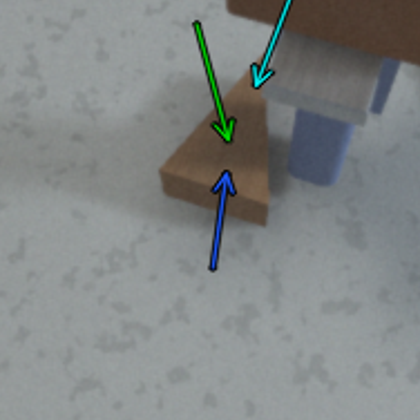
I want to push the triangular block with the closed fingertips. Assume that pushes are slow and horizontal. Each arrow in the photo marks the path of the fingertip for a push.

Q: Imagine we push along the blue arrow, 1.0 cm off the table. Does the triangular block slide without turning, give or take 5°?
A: Yes
